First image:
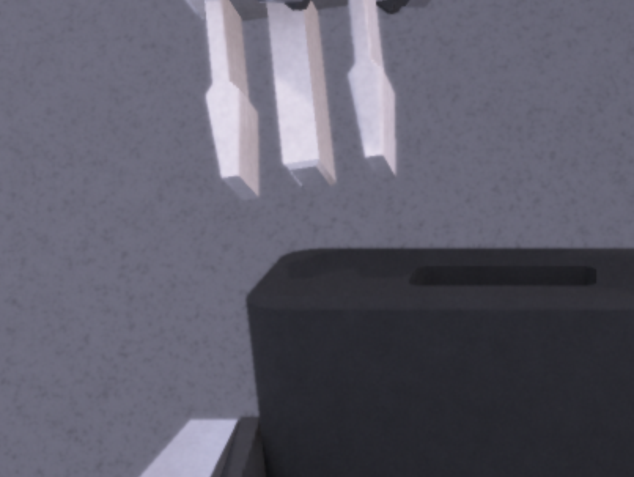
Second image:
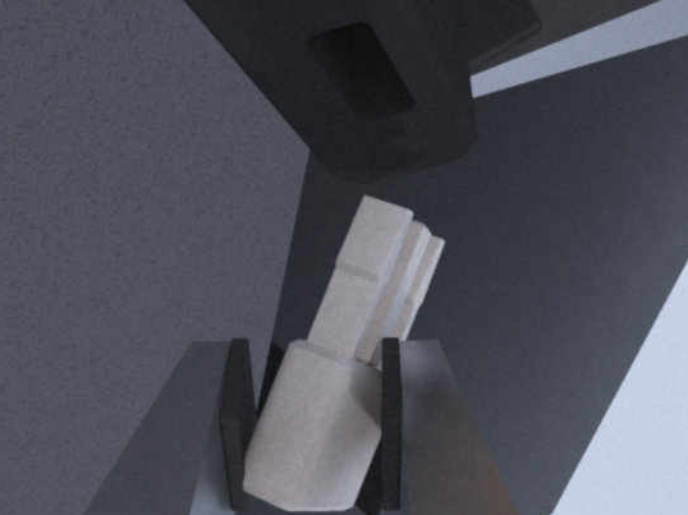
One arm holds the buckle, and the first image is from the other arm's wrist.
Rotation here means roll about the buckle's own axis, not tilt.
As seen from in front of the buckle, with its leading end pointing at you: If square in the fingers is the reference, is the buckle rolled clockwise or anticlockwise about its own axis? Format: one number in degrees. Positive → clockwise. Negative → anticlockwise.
22
